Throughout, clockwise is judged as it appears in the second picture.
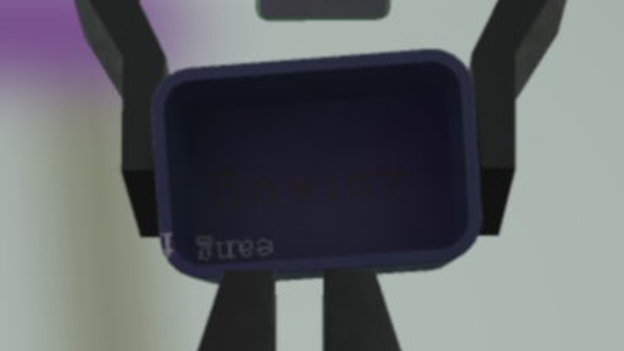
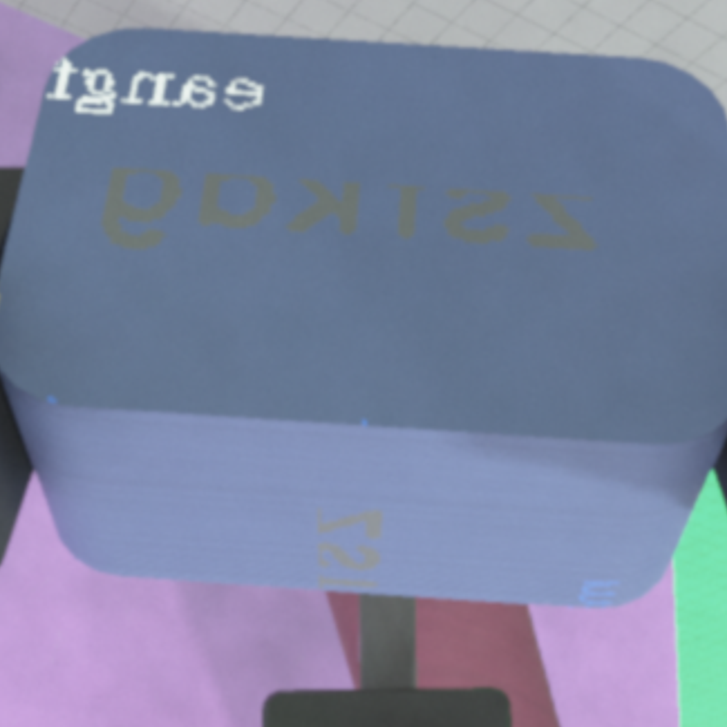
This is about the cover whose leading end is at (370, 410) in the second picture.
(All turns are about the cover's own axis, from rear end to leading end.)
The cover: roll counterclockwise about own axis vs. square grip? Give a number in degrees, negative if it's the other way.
-3.7
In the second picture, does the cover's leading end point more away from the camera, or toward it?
away
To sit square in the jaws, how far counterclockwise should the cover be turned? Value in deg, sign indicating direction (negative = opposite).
+3.7
